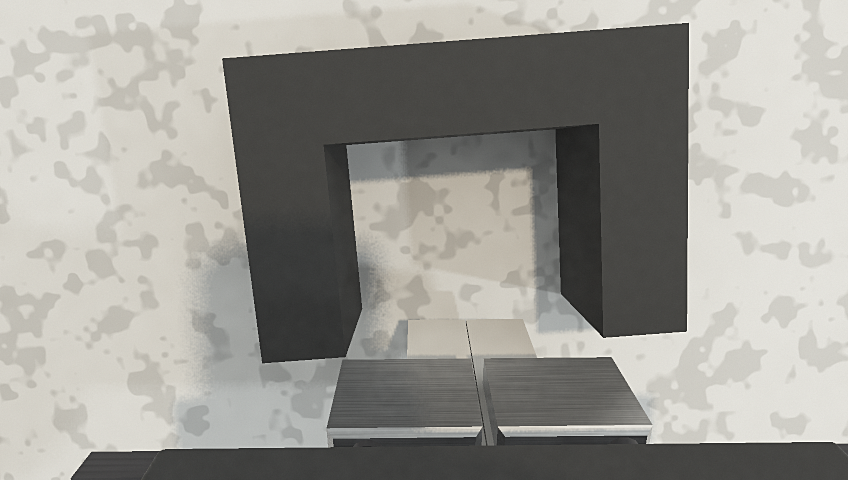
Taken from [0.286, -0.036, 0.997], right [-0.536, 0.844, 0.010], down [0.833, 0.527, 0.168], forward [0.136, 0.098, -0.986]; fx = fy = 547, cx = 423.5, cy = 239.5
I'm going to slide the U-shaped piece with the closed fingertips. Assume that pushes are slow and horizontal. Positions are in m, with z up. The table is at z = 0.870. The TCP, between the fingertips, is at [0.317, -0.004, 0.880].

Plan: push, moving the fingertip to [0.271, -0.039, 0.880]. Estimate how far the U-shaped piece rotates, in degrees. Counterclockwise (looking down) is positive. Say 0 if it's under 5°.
0

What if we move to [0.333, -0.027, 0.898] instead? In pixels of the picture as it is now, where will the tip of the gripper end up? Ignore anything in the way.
[324, 380]

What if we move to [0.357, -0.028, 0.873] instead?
[289, 414]
